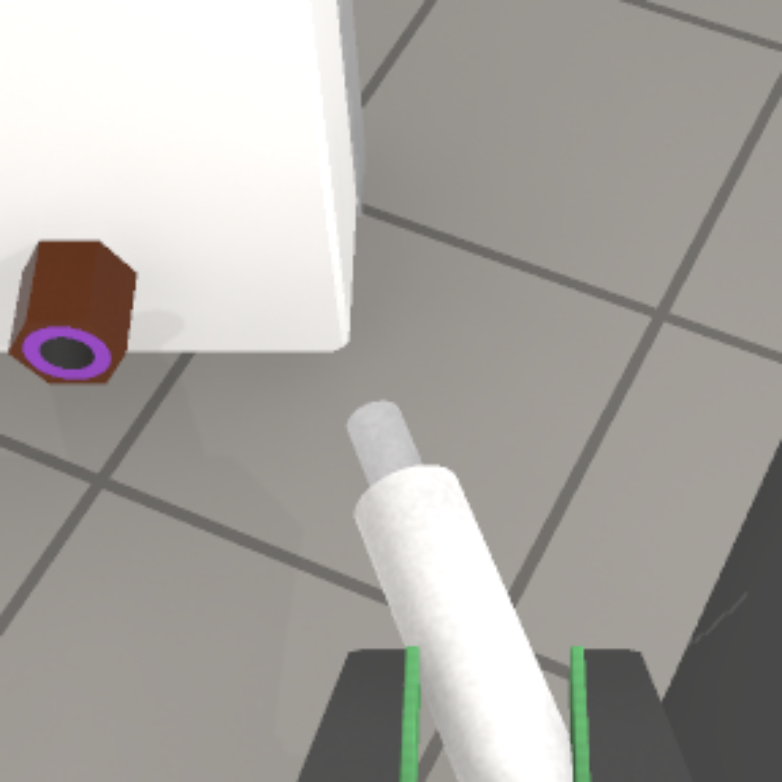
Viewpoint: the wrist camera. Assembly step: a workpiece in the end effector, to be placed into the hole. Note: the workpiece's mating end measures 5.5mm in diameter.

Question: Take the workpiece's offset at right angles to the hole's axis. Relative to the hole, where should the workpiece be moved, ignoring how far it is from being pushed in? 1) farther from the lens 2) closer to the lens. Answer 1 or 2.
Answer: 1

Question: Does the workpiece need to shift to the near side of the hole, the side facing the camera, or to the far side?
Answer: far

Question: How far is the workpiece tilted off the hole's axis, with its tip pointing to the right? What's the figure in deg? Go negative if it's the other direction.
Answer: -20

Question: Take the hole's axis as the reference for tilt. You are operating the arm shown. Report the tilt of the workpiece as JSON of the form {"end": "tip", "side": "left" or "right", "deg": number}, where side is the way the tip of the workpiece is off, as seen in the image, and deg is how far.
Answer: {"end": "tip", "side": "left", "deg": 20}

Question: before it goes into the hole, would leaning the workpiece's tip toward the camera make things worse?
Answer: no

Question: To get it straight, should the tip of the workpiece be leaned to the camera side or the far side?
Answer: Lean it 6° to the camera side.
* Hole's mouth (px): (67, 353)
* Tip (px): (370, 413)
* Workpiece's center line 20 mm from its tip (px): (438, 575)
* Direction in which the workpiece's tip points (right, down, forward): [-0.35, -0.79, 0.51]
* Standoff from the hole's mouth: 14.2 mm
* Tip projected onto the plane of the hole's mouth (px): (375, 299)
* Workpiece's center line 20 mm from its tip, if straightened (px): (362, 590)
